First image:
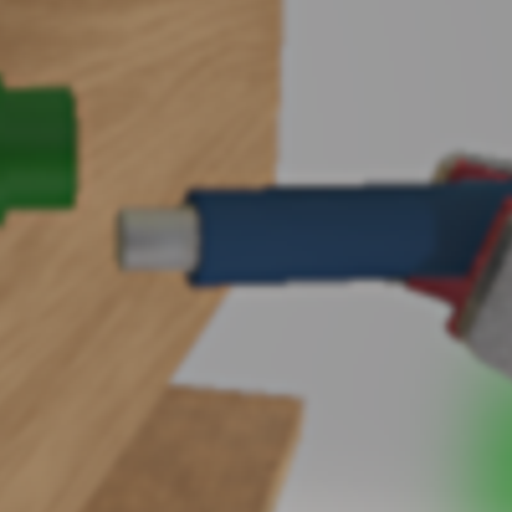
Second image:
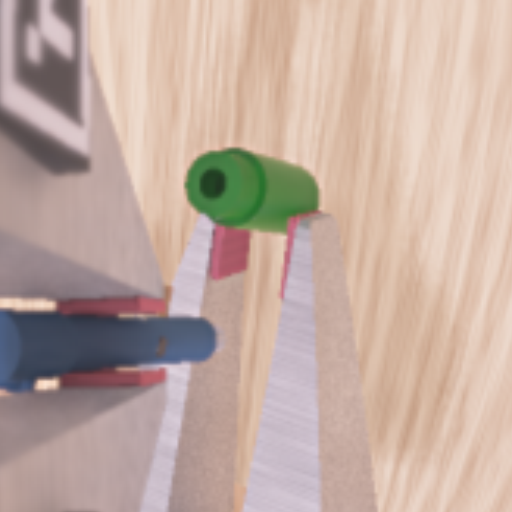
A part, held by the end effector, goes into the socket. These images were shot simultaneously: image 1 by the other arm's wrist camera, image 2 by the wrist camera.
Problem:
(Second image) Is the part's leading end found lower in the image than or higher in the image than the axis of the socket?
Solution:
lower

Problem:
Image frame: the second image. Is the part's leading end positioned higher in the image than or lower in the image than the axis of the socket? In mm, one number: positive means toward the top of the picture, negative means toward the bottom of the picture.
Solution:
-28
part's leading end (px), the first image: [119, 240]
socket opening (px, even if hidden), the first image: [71, 148]
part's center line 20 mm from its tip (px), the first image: [364, 232]
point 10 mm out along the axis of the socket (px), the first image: [174, 145]
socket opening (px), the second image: [212, 183]
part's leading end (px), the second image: [214, 338]
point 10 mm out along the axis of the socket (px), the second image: [182, 177]
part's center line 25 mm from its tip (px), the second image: [133, 341]
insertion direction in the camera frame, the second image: [0.54, -0.05, 0.84]
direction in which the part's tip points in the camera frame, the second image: [0.53, -0.03, 0.85]
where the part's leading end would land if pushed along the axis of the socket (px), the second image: [214, 338]
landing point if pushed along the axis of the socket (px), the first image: [117, 240]
